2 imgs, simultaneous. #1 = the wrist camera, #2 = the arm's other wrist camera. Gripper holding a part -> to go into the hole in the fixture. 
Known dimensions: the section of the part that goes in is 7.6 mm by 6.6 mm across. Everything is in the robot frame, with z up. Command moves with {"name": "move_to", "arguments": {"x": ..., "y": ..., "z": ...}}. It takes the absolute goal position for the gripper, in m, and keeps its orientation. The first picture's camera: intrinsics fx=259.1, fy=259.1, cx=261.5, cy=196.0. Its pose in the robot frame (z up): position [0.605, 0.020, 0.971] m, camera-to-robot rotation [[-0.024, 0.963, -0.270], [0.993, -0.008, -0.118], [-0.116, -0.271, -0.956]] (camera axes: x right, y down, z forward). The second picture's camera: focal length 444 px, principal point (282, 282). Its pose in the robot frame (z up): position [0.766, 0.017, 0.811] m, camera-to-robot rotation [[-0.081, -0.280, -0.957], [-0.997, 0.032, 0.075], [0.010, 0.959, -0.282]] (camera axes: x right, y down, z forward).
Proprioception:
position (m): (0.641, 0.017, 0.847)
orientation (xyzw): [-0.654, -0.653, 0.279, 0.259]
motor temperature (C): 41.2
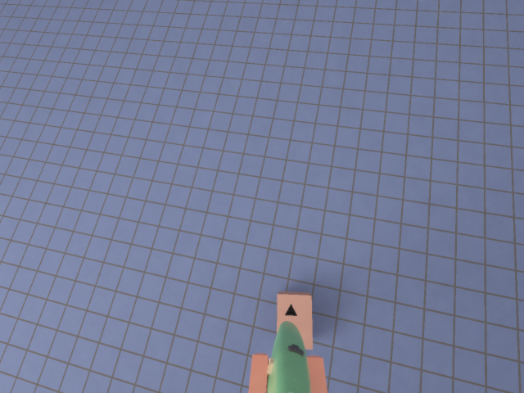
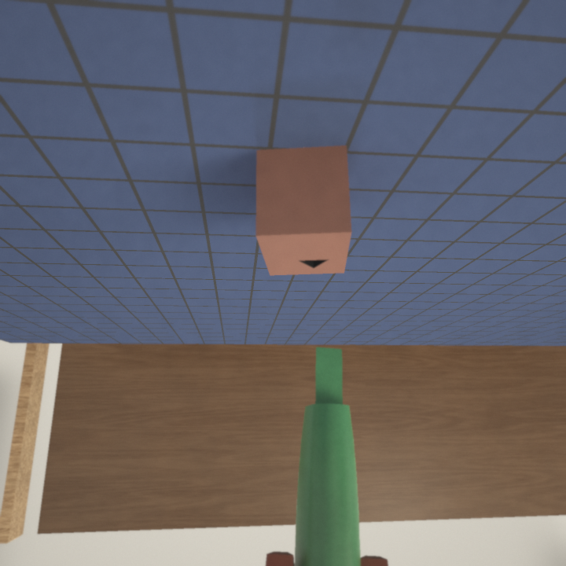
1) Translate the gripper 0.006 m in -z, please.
{"name": "move_to", "arguments": {"x": 0.641, "y": 0.017, "z": 0.841}}
